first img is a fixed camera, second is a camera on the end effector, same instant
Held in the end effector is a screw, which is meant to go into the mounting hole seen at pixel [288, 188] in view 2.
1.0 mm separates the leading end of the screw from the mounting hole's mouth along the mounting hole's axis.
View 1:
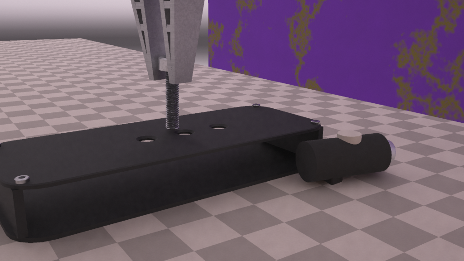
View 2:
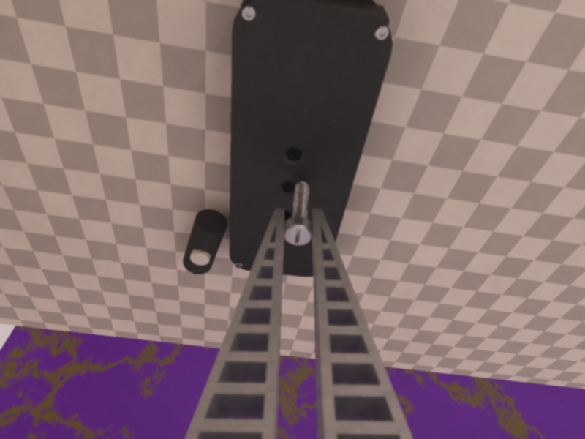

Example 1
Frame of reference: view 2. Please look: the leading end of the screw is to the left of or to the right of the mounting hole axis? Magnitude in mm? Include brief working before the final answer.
Tip at [302, 186], mounting hole at [288, 188]
Gap along the axis ≈ 1.0 mm
Pushed straight in, it lands at [302, 185]
Its miss has a component of 13.1 px to the right
Scale that way ≈ 2.2 px/mm
Offset = 13.1 / 2.2 = 6.0 mm
Final answer: right, 6.0 mm
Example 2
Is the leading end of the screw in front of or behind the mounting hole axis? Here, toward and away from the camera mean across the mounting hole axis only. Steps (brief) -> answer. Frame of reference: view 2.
View 2: tip at [302, 186], mounting hole at [288, 188]
View 1: tip at [172, 127], mounting hole at [184, 132]
Let g be the gap along the axis, d the offset away from view 2's camera, and s the offset to the right in view 2
s ≈ 5.9 mm
In view 2 it looks -1.3 mm out along the axis: 0.63 g + 0.78 d - 0.02 s = -1.3
In view 1 it looks 1.9 mm out along the axis: 0.96 g + 0.15 d + 0.22 s = 1.9
Solving: g = 1.0 mm, d = -2.3 mm
Final answer: in front
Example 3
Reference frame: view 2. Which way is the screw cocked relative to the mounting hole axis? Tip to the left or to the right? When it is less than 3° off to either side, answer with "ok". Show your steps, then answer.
Tip at [302, 186]
30 mm back along its center line: [297, 234]
If it were straight, that would be at [300, 234]
The difference has a component of 2.8 px to the left
At about 2.54 px/mm, that's 2.8 / 2.54 = 1.1 mm
Its tail end leans asin(1.1 / 30) = 2° that way, so its tip points to the right
Final answer: ok
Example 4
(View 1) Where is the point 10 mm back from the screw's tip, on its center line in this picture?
[172, 105]
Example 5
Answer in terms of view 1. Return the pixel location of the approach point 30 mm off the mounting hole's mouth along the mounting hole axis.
[183, 62]
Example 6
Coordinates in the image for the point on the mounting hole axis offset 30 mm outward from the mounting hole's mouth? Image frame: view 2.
[285, 235]
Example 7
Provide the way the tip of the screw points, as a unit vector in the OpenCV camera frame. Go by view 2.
[0.07, -0.69, 0.72]
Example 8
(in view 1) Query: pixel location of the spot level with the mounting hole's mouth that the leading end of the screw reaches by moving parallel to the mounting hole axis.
[172, 130]
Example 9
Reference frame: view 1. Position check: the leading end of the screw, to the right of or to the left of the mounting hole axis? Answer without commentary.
left
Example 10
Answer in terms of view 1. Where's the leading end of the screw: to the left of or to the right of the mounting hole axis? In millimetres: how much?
left, 5.3 mm
